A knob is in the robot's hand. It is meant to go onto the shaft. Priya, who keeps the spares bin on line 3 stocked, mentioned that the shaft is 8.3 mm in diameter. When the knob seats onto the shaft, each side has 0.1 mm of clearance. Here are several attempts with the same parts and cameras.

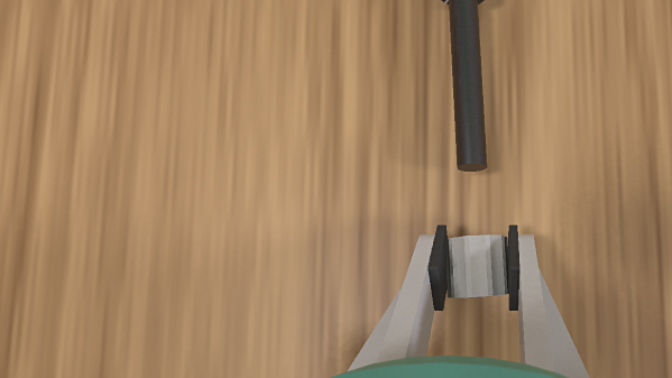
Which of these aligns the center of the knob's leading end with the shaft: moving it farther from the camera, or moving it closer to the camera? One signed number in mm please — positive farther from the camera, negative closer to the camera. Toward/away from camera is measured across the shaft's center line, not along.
0.0
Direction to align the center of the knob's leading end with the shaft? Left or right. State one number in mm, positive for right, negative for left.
0.0
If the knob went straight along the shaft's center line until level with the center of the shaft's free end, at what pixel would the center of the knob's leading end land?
(472, 167)

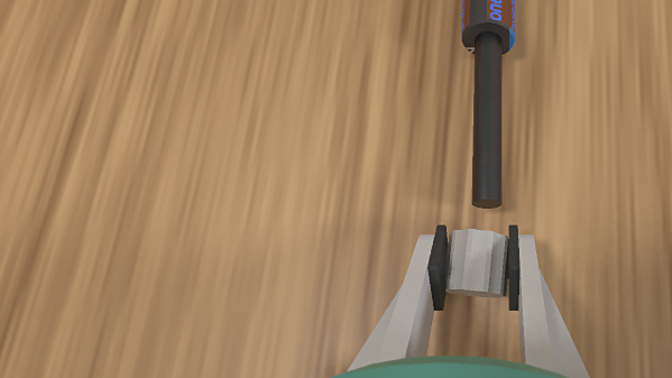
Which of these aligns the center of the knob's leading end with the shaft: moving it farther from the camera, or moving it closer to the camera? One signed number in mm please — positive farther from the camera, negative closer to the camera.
0.0
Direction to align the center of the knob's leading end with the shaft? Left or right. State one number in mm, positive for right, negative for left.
1.6
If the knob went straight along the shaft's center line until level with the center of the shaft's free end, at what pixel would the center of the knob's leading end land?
(480, 203)

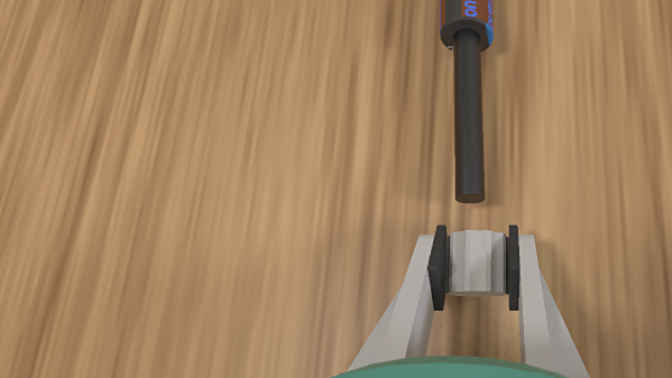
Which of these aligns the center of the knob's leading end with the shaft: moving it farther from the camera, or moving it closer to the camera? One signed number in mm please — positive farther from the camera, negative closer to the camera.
0.5
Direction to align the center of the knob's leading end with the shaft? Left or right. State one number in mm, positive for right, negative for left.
-1.9
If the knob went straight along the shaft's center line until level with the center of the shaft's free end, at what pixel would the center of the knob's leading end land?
(477, 198)

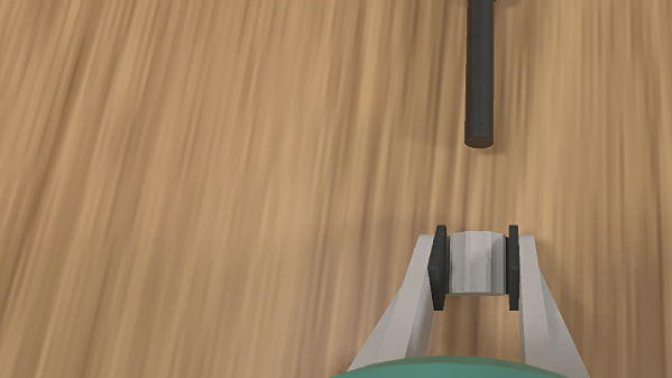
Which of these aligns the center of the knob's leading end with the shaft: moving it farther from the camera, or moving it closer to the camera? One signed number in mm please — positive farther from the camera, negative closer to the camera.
0.0
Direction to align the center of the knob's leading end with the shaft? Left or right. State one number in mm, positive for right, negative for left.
0.0
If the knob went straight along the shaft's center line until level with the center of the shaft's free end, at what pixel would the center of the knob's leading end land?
(479, 142)

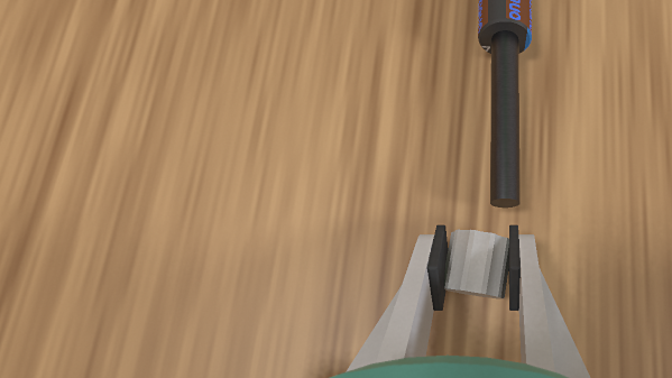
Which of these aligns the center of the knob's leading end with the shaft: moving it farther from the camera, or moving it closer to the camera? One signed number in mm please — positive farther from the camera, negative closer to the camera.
0.0
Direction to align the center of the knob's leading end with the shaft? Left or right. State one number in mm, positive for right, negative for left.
6.2
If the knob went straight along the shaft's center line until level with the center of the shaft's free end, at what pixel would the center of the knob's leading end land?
(482, 203)

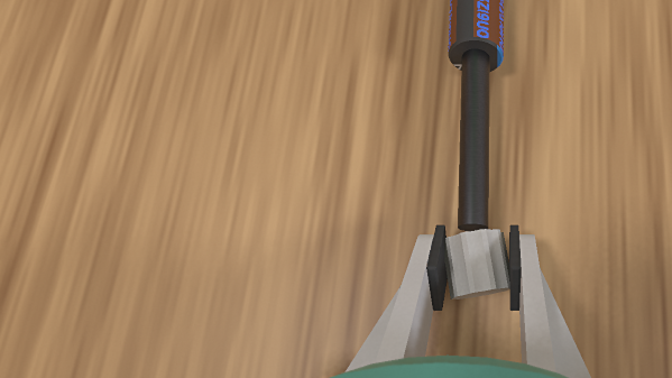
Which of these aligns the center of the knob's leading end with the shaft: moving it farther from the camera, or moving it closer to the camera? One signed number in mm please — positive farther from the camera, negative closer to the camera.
-1.3
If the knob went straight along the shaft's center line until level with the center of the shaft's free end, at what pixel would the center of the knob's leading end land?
(473, 229)

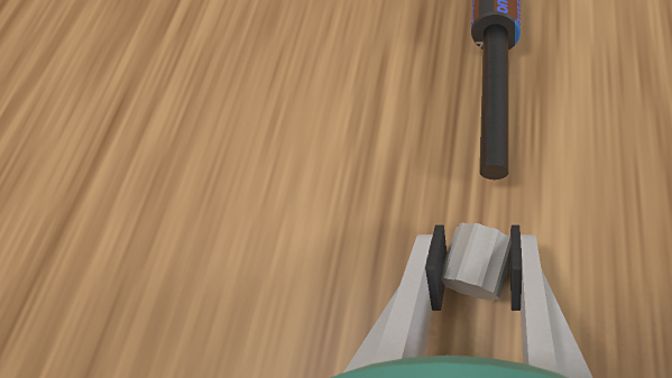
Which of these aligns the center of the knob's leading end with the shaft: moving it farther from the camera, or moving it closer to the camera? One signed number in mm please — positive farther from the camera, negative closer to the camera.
-1.2
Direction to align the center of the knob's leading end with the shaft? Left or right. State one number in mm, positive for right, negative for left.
2.0
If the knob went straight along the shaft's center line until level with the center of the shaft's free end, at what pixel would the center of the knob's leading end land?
(486, 174)
